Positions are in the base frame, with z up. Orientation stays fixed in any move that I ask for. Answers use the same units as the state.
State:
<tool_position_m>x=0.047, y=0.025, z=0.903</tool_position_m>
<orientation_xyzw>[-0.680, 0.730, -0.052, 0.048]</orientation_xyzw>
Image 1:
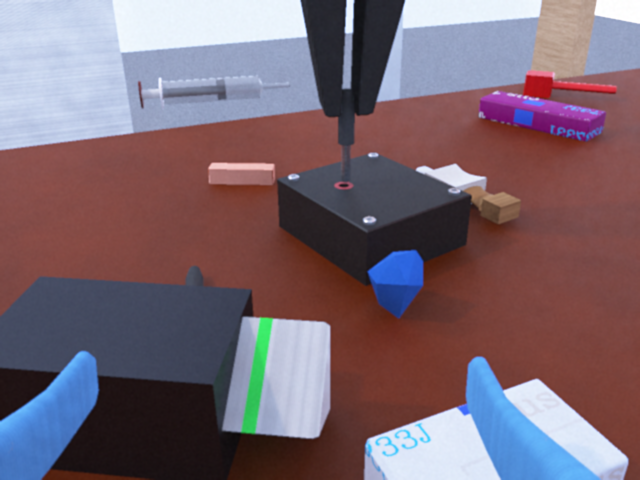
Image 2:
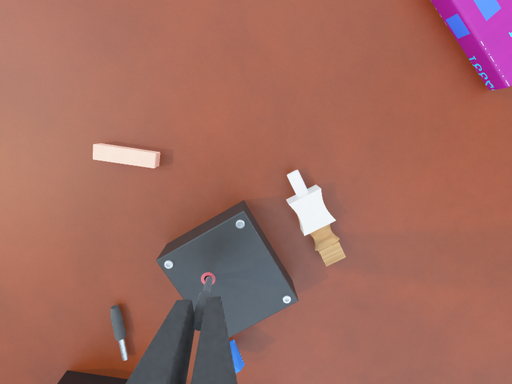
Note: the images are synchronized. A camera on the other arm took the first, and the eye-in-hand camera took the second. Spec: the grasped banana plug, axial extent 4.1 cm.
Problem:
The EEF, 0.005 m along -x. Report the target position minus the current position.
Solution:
x=-0.005, y=0.000, z=0.000

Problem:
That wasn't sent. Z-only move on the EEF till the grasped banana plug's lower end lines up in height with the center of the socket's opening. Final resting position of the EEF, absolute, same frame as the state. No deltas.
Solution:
x=0.047, y=0.025, z=0.901
